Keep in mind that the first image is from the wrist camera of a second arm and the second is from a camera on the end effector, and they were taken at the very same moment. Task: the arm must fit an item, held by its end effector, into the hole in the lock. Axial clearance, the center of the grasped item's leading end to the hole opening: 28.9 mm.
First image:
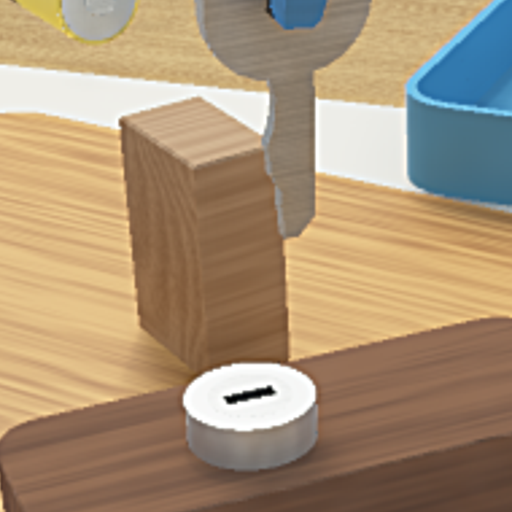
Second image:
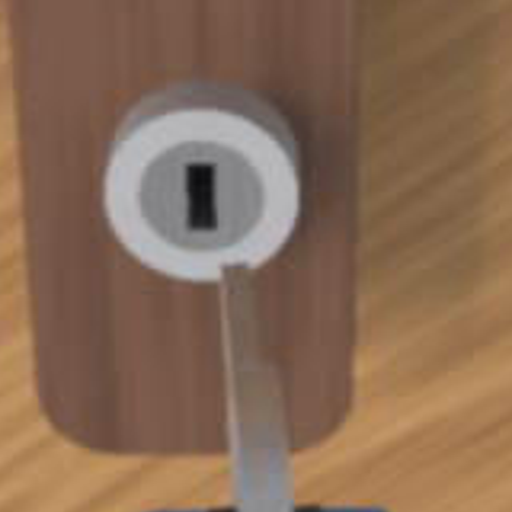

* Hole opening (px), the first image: [249, 395]
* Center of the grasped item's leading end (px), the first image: [288, 233]
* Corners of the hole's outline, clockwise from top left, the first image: [221, 396], [271, 385], [278, 394], [228, 405]
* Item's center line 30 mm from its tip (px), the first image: [285, 48]
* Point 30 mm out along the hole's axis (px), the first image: [238, 223]
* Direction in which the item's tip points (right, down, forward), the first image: [0.00, 0.78, 0.63]
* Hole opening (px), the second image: [201, 196]
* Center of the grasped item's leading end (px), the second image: [234, 282]
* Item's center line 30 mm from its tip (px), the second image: [254, 471]
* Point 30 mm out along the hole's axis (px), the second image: [185, 346]
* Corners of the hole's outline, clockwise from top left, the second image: [185, 162], [215, 162], [217, 230], [187, 230]
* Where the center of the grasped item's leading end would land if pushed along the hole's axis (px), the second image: [243, 144]
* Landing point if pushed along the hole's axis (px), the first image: [297, 400]
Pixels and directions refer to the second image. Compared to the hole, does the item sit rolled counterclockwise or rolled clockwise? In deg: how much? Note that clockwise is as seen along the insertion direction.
Counterclockwise, 0.6°
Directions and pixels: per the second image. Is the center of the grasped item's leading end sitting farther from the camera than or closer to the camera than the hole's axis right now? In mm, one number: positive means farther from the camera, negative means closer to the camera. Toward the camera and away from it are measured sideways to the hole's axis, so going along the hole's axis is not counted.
-6.8
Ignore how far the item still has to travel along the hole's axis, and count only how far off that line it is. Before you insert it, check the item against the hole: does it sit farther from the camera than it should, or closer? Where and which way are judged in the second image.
Closer
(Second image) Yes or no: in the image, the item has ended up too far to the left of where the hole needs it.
No
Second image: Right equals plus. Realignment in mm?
-4.0 mm
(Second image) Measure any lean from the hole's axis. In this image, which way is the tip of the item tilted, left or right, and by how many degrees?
Left, 5.1 degrees
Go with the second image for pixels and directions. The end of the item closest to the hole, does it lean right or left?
It leans left.
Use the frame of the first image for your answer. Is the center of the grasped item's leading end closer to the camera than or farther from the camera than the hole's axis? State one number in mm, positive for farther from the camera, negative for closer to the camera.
-2.4
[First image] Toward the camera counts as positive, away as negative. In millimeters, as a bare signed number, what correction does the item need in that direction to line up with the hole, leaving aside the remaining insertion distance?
-2.4
